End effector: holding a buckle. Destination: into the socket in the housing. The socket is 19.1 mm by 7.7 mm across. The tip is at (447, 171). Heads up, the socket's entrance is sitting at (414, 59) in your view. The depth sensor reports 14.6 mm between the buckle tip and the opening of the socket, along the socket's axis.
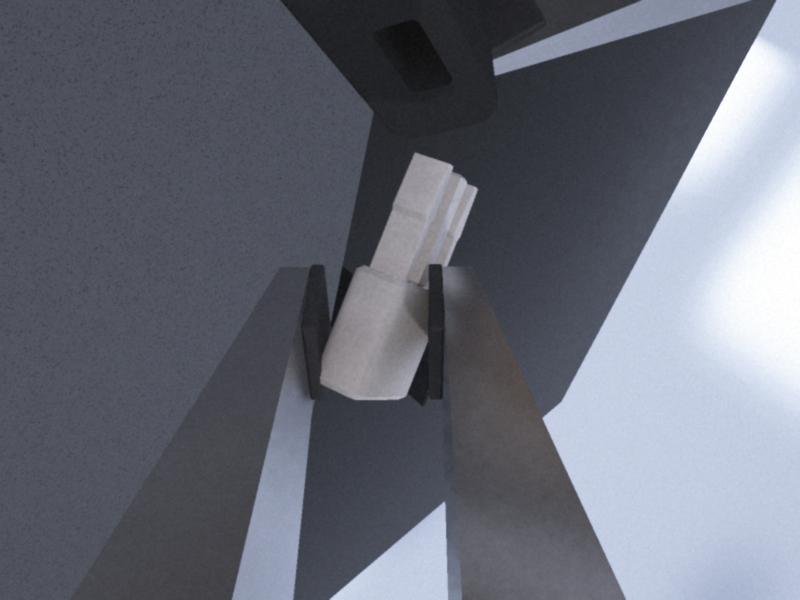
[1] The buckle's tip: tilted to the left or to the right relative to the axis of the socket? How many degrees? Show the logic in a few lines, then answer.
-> Tip at (447, 171)
30 mm back along its center line: (382, 335)
If it were straight, that would be at (465, 342)
The difference has a component of 83.4 px to the left
At about 6.05 px/mm, that's 83.4 / 6.05 = 13.8 mm
Its rear end leans asin(13.8 / 30) = 27° that way, so its tip points to the right
=> right, 27 degrees
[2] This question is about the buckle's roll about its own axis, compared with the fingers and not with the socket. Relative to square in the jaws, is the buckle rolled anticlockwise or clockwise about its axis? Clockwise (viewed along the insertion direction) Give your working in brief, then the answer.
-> Across its tip, its midline runs from (430, 166) to (465, 177)
Square in the fingers, that would run from (429, 164) to (466, 179)
So it's rolled about 22° anticlockwise
=> anticlockwise
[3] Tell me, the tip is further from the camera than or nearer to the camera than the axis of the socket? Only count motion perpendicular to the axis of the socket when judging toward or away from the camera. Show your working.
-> Tip at (447, 171), socket at (414, 59)
Gap along the axis ≈ 14.6 mm
Pushed straight in, it lands at (440, 96)
Its miss has a component of 39.6 px further from the camera
Scale that way ≈ 3.35 px/mm
Offset = 39.6 / 3.35 = 11.8 mm
=> further
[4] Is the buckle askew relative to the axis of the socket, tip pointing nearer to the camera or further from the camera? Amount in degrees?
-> nearer, 17 degrees
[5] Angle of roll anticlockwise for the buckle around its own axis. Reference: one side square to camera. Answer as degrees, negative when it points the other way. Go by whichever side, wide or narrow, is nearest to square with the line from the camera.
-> 23
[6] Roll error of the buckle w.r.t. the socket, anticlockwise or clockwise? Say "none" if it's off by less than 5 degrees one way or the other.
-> none
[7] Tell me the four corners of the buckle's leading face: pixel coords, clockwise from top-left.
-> (414, 152), (450, 164), (478, 189), (445, 178)
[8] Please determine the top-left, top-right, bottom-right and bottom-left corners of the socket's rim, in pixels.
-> (369, 32), (416, 17), (455, 82), (413, 94)
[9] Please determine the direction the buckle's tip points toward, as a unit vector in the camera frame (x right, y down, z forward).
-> [0.37, -0.93, -0.04]
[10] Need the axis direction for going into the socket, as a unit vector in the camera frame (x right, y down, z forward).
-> [-0.08, -0.95, 0.29]
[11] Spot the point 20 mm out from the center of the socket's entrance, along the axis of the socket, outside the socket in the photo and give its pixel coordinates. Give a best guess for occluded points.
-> (425, 171)
